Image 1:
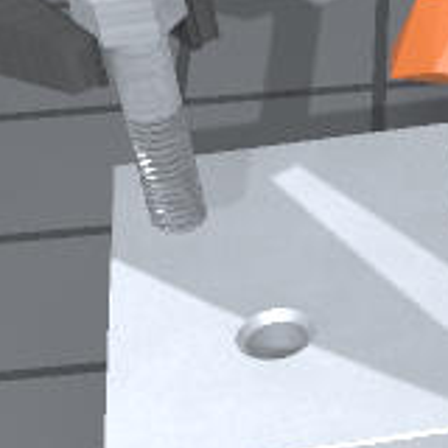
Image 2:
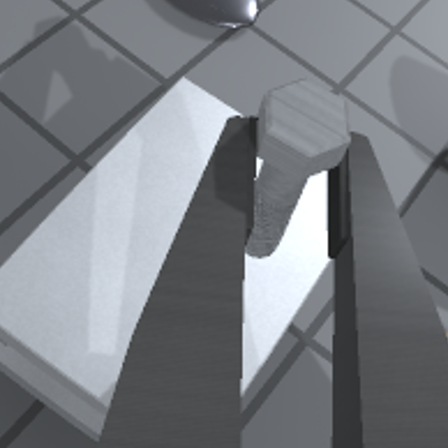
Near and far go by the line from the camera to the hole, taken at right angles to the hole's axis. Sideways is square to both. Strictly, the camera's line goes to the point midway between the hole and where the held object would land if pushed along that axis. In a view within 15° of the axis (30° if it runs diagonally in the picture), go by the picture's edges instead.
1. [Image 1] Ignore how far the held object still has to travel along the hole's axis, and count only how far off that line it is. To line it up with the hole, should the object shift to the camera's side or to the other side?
the camera's side
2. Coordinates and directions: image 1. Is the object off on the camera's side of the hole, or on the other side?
the other side
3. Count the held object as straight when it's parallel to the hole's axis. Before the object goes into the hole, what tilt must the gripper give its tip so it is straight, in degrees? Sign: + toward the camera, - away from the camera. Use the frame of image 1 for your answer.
-2.1°
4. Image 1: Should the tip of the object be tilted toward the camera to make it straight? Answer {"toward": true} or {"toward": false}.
{"toward": false}
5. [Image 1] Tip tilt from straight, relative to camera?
2.1° toward the camera.
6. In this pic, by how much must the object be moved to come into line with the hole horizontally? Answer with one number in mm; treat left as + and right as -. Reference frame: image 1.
-9 mm
